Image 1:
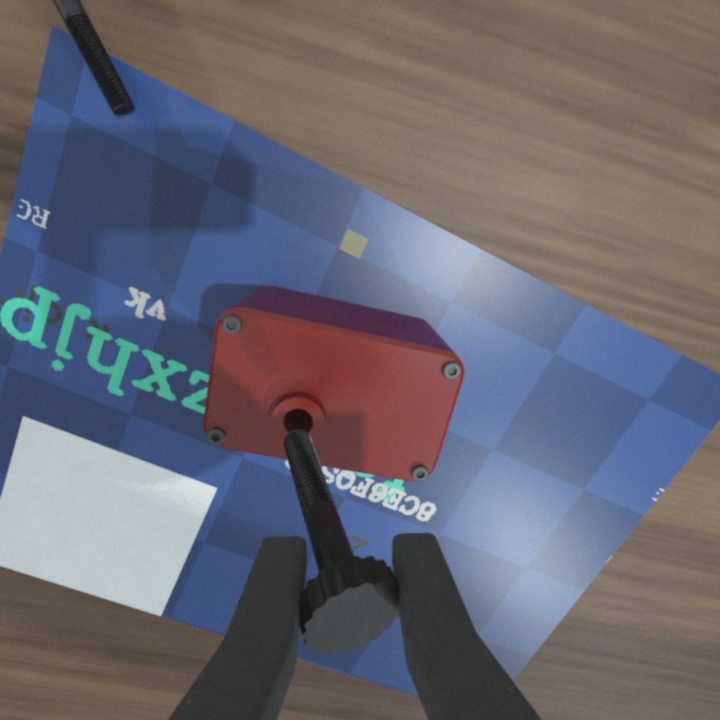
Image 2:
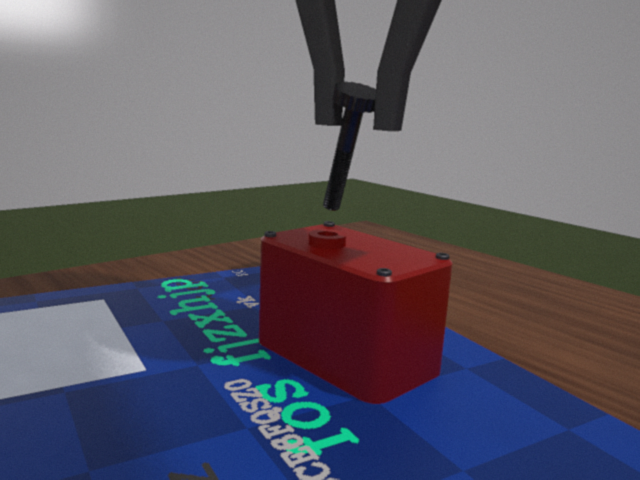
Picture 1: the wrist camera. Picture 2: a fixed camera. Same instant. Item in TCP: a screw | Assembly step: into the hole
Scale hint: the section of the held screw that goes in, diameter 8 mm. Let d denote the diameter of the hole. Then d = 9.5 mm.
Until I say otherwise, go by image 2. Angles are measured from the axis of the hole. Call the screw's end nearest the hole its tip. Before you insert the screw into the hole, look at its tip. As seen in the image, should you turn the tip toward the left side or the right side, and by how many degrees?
The right side, 9.1 degrees

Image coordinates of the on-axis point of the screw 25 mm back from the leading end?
[343, 155]

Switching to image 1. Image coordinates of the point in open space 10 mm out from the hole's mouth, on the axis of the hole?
[294, 437]

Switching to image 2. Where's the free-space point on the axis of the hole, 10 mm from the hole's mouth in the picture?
[328, 211]

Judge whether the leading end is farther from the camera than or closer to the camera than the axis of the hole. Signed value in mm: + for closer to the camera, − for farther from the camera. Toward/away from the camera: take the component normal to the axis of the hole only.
0.1

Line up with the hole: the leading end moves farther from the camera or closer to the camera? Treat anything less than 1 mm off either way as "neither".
neither

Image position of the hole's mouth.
[327, 233]

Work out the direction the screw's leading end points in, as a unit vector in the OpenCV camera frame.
[-0.19, 0.82, 0.53]

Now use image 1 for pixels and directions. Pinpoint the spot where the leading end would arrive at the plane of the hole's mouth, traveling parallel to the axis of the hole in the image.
[300, 421]

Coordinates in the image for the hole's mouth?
[298, 422]

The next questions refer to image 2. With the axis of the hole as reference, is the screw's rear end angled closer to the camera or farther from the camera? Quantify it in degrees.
17.6° closer

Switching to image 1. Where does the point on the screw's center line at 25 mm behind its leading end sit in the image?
[317, 503]

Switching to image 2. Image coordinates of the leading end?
[331, 206]

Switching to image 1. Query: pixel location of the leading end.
[296, 440]

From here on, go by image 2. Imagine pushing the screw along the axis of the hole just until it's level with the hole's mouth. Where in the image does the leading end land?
[329, 233]
